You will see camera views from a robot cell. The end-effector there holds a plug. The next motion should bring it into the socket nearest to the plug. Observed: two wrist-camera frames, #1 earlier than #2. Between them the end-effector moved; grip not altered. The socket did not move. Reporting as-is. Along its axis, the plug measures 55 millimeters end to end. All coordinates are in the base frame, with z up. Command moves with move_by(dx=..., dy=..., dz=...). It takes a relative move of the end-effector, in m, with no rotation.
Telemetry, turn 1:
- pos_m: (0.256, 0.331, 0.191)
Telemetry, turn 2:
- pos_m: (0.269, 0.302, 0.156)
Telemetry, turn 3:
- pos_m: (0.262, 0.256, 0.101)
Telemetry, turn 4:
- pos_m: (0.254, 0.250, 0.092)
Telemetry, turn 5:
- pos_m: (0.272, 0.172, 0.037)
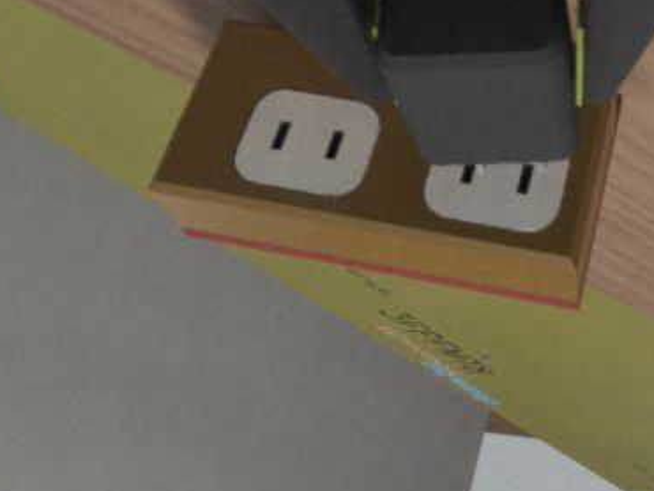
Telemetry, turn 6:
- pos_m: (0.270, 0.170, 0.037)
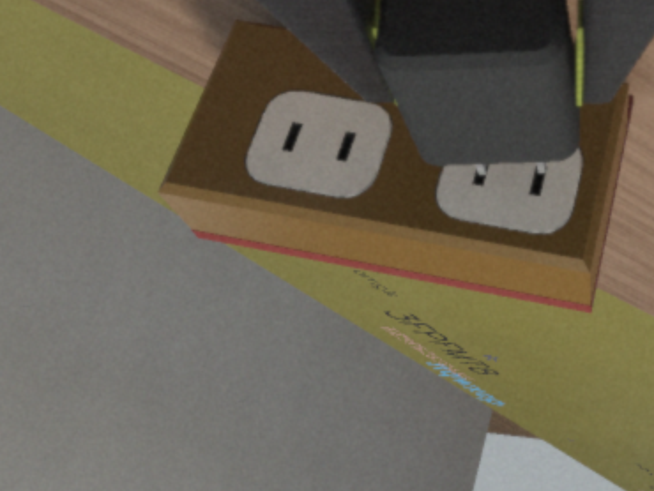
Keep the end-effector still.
move_by(dx=0.000, dy=0.000, dz=0.000)
